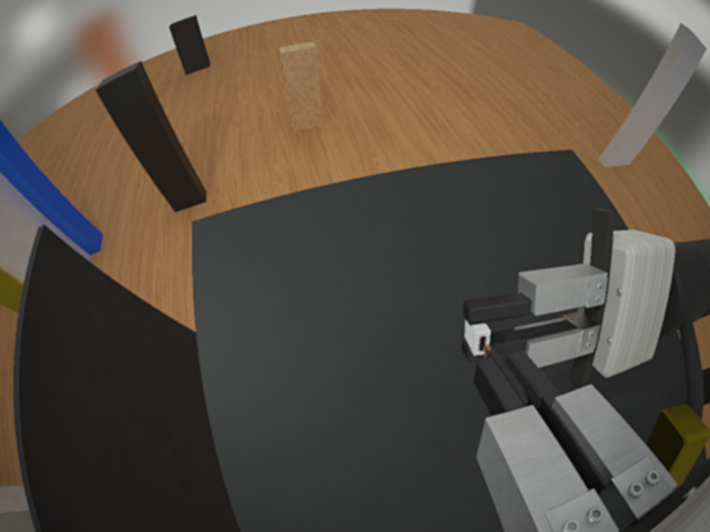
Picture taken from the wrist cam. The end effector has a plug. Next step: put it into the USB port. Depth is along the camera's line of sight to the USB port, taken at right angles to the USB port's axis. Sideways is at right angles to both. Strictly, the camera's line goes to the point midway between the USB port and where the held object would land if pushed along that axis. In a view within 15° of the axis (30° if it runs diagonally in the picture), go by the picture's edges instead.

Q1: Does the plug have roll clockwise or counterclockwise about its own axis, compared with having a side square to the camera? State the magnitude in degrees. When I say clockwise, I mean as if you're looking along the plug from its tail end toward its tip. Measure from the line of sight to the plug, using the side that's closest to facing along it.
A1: 33 degrees clockwise
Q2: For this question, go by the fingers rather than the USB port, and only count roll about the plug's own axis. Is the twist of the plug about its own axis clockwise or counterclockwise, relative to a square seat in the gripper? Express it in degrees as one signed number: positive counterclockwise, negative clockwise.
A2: 0
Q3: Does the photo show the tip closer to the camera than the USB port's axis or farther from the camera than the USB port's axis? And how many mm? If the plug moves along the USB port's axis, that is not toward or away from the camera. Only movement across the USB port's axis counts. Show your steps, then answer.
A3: Tip at (486, 350), USB port at (482, 343)
Gap along the axis ≈ 4.5 mm
Pushed straight in, it lands at (483, 346)
Its miss has a component of 3.2 px farther from the camera
Scale that way ≈ 1.5 px/mm
Offset = 3.2 / 1.5 = 2.1 mm
Answer: 2.1 mm farther
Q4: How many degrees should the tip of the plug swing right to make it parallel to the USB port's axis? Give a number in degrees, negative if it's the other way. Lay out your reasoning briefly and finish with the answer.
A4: Tip at (486, 350)
10 mm back along its center line: (493, 361)
If it were straight, that would be at (491, 360)
The difference has a component of 1.4 px right
At about 2.01 px/mm, that's 1.4 / 2.01 = 0.7 mm
Its tail end leans asin(0.7 / 10) = 4° that way, so its tip points left
Answer: 4
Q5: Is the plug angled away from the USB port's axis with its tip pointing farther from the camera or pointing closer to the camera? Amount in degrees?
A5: Hard to tell from this view: probably between 15 degrees closer and 15 degrees farther. A closer look or another angle would help.
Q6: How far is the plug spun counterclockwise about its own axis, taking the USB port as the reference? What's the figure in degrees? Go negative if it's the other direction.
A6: 0
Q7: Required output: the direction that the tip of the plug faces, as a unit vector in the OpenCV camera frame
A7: [-0.02, -0.30, 0.95]
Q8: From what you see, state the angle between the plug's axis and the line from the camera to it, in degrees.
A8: 42
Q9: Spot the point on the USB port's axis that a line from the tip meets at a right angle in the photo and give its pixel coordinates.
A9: (484, 347)
